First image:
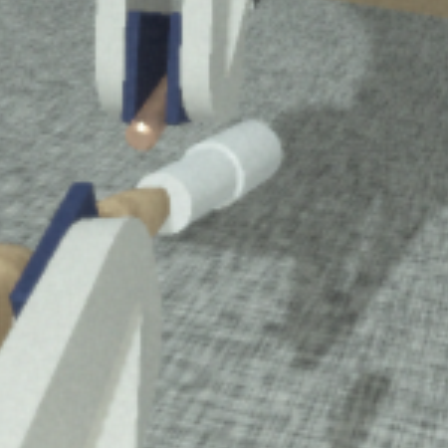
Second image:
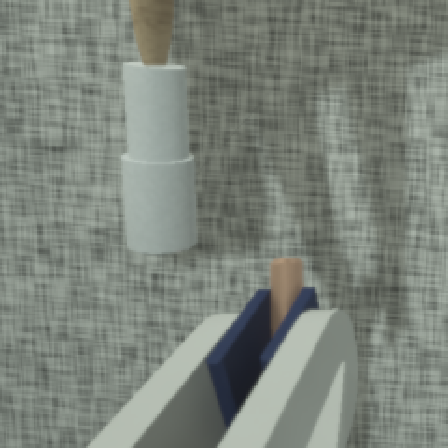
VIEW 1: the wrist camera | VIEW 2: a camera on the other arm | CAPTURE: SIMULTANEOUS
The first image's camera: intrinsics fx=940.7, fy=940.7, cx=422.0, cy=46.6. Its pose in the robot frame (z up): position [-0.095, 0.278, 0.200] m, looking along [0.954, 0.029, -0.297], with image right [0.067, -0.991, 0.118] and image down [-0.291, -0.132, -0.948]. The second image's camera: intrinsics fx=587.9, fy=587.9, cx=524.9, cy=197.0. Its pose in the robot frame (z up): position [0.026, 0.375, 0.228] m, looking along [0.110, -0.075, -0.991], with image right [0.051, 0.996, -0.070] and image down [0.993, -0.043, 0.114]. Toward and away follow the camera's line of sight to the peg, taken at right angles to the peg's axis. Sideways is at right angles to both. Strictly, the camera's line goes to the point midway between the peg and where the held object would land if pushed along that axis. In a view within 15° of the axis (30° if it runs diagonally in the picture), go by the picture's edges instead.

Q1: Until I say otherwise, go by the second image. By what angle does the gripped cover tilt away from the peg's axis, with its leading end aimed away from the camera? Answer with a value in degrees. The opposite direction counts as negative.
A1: 20
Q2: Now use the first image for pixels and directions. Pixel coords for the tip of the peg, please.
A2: [138, 140]
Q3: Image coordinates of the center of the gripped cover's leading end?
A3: [253, 151]
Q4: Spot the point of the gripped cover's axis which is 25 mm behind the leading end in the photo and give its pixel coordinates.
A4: [178, 194]
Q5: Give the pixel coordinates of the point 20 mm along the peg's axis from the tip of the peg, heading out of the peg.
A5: [89, 211]
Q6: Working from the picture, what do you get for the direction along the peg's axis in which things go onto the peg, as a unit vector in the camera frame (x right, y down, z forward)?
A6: [0.08, -0.43, 0.90]
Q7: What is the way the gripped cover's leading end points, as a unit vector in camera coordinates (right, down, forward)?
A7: [0.23, -0.13, 0.97]
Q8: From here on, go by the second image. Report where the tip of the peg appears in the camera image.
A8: [286, 257]
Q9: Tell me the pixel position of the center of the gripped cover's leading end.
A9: [162, 244]
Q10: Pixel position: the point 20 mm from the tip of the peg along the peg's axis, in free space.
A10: [283, 140]
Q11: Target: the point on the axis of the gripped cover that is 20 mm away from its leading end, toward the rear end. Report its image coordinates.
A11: [157, 125]
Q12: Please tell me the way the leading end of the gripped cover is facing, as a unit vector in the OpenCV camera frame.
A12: [-0.12, 0.96, 0.26]
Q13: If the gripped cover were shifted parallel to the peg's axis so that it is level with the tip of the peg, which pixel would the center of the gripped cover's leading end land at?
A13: [163, 263]
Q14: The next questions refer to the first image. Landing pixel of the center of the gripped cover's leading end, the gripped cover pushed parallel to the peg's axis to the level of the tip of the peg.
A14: [258, 140]
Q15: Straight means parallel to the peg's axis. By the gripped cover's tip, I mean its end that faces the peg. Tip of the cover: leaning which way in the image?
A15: Right
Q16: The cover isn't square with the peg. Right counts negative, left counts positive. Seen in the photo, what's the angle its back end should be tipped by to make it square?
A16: -16°
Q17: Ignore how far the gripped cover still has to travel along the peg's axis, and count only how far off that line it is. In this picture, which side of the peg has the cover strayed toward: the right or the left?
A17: It has strayed toward the right.
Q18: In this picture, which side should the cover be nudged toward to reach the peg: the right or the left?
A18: It should be nudged toward the left.
